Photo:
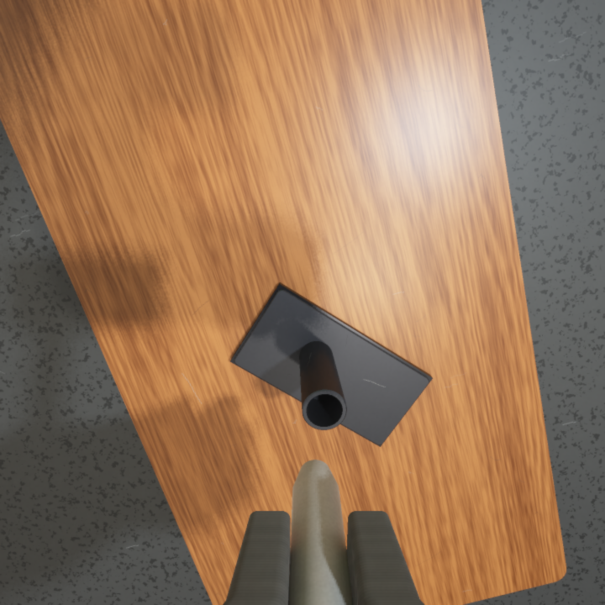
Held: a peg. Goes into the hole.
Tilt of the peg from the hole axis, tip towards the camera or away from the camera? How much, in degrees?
towards, 0.8°
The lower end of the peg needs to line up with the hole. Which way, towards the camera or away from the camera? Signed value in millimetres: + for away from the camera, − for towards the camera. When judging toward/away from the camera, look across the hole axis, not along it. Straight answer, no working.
0
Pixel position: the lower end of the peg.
x=314, y=472
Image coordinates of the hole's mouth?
x=324, y=410
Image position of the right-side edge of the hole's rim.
x=342, y=408
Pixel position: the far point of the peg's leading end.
x=316, y=485
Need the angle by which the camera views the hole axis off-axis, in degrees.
29.4°
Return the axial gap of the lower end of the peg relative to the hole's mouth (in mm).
37 mm
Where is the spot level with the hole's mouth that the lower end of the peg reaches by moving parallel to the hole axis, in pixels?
x=309, y=413
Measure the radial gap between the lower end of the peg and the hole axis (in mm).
6 mm
